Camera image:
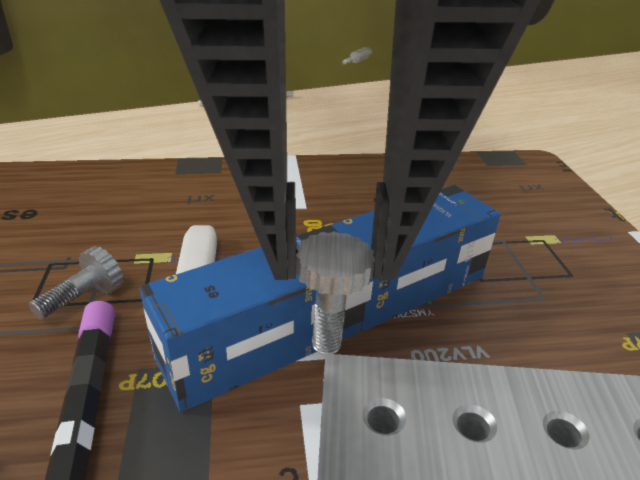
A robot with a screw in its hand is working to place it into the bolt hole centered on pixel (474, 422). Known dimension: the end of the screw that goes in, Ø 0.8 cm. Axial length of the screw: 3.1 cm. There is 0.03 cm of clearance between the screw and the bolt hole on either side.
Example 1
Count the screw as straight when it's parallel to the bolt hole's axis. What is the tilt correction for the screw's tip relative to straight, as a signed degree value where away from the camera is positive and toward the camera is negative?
+2°
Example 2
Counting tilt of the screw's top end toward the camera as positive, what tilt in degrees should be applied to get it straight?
2°
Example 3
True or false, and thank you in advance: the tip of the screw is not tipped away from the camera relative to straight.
True
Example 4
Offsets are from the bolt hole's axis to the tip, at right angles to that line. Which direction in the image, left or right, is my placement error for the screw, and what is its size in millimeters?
Left, 42 mm
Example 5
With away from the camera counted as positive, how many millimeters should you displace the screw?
-6 mm
